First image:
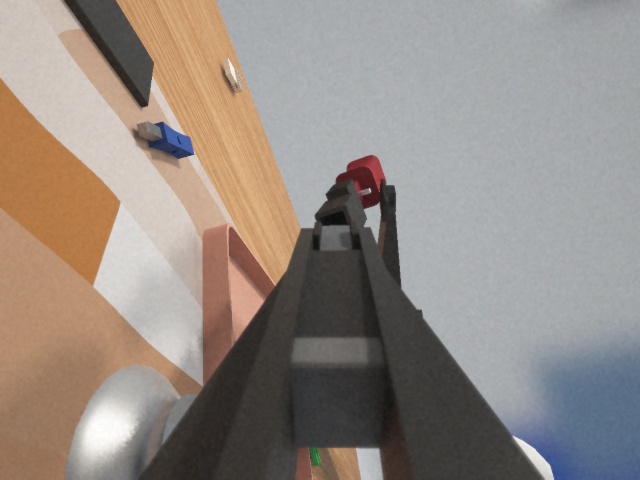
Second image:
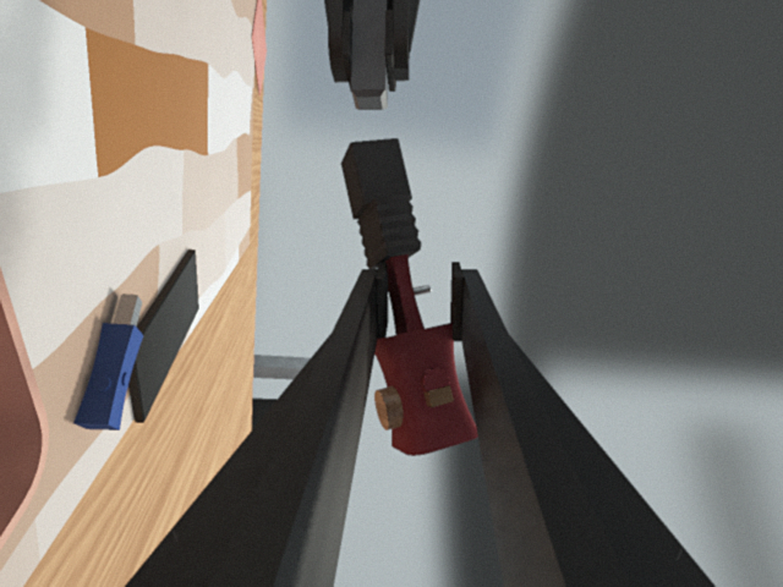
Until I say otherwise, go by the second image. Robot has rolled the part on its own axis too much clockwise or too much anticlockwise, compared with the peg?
clockwise

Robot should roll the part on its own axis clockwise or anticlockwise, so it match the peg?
anticlockwise

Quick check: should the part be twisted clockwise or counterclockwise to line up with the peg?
counterclockwise

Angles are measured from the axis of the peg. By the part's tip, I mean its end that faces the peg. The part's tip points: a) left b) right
a

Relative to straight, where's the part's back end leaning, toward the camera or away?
It's leaning away from the camera.

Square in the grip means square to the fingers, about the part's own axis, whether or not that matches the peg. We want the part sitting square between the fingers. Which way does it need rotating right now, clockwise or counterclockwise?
It needs rotating counterclockwise, by 21°.

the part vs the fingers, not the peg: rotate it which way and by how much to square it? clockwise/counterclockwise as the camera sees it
counterclockwise, 21°

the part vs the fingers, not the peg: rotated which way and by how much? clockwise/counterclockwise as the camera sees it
clockwise, 21°
